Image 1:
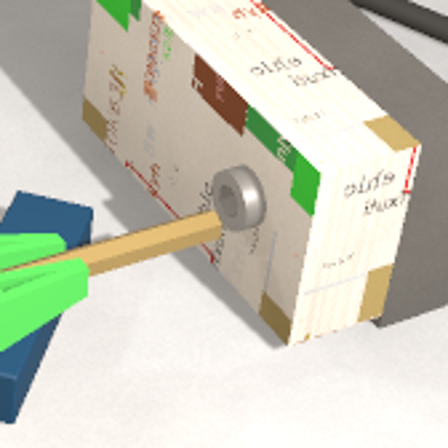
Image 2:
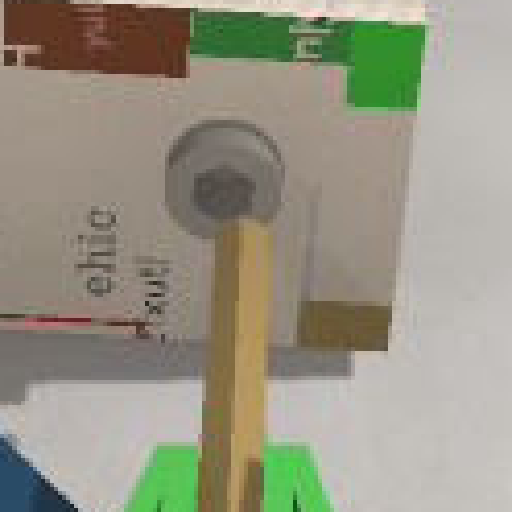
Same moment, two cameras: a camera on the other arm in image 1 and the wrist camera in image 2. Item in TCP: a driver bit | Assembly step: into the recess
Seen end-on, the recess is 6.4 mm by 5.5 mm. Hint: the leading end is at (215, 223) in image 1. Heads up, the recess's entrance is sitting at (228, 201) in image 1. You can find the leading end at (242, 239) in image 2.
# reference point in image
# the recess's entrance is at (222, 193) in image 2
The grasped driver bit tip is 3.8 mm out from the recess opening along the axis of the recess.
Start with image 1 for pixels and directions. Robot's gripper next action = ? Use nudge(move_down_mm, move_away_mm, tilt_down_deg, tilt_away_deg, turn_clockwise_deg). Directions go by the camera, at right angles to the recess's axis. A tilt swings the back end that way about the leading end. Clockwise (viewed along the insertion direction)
nudge(-2.9, 0.1, 0, 0, 4)
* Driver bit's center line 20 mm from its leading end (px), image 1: (113, 253)
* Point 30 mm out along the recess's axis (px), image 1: (75, 245)
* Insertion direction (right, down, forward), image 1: [0.88, -0.24, 0.41]
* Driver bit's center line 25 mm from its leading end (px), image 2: (233, 448)
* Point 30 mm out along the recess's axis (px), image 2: (206, 437)
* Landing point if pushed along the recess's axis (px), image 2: (244, 213)
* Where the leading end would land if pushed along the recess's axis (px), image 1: (233, 218)
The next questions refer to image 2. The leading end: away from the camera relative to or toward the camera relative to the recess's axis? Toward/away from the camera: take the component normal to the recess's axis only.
Away
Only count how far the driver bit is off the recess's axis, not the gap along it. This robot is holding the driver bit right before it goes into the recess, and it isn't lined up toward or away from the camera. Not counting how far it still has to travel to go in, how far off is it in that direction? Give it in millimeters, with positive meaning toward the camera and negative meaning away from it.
-2.1 mm
